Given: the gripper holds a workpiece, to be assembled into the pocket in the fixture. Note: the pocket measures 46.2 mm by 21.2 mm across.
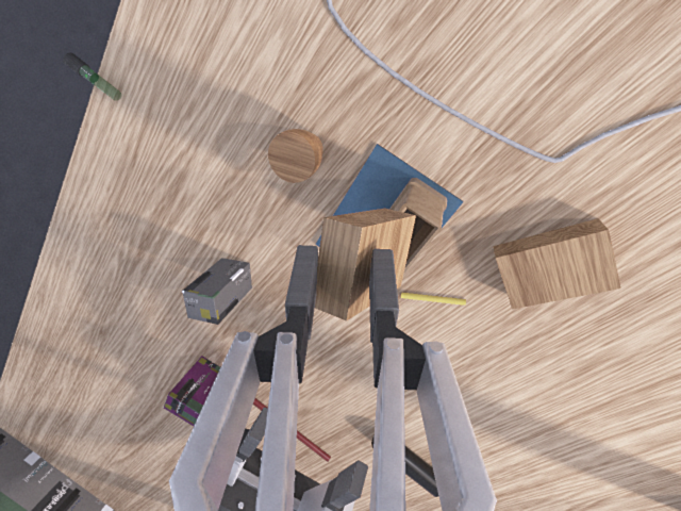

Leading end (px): (393,247)
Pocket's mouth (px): (399,245)
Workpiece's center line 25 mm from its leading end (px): (375,254)
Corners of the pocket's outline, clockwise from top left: (406,209), (434,228), (393,278), (368,261)
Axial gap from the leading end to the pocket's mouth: 0.0123 m
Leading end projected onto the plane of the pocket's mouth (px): (395,239)
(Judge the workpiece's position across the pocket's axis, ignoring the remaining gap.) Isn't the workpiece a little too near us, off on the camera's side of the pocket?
Yes
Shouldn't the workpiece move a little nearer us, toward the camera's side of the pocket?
No
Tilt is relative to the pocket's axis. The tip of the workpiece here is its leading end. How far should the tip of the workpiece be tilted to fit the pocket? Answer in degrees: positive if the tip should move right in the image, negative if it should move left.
-18°
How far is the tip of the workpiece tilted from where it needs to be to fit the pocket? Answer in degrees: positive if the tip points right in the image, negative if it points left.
+18°
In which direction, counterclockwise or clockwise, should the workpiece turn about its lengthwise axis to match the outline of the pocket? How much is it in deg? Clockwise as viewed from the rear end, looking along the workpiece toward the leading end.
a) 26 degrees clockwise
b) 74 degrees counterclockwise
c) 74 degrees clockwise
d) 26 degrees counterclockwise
a
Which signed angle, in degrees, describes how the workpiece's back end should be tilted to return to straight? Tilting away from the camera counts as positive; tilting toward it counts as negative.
+11°
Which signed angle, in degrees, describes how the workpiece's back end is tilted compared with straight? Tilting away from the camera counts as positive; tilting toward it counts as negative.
-11°
